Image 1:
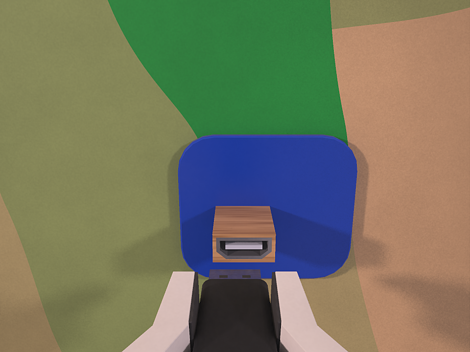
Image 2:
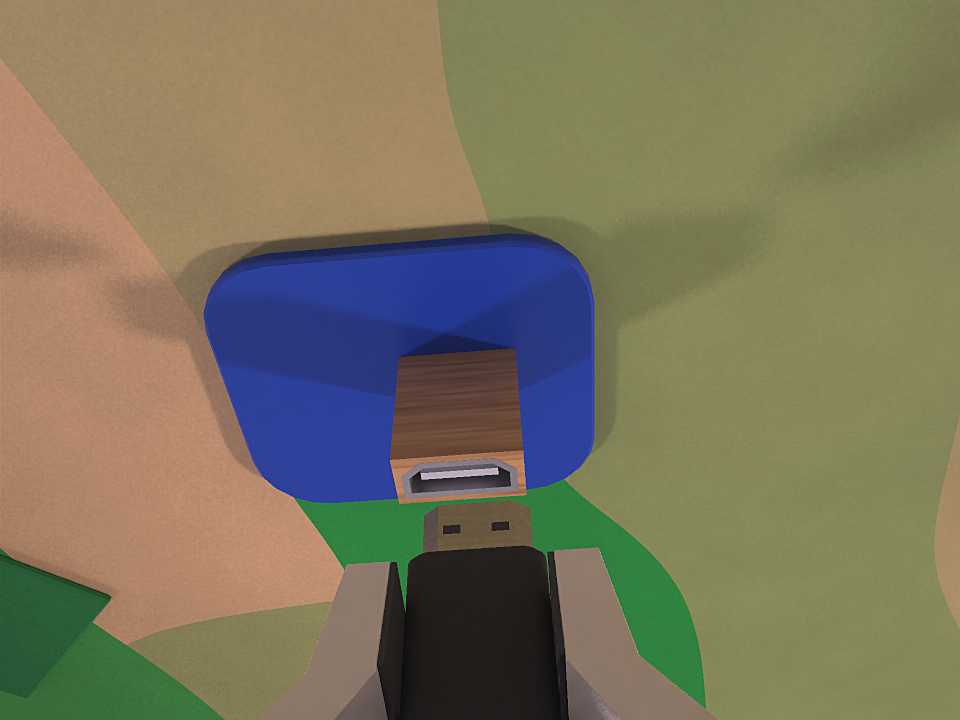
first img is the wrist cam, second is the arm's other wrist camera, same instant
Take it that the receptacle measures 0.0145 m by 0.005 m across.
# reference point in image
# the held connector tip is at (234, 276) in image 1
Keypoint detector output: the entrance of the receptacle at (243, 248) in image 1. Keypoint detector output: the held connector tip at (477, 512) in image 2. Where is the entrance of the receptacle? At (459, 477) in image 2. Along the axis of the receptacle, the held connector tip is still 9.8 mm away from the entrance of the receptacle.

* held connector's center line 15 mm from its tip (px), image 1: (234, 306)

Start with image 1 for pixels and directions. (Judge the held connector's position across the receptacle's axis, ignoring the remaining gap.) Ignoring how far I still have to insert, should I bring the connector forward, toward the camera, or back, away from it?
I should bring it forward.
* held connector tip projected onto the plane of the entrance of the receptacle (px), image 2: (476, 459)
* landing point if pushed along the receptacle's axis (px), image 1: (234, 259)
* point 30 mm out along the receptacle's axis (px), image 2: (459, 667)
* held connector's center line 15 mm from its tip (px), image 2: (479, 611)

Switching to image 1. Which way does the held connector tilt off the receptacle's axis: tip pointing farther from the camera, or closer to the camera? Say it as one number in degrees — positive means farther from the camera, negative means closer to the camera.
1

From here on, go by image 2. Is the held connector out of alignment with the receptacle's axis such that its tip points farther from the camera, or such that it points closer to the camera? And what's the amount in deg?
1° closer
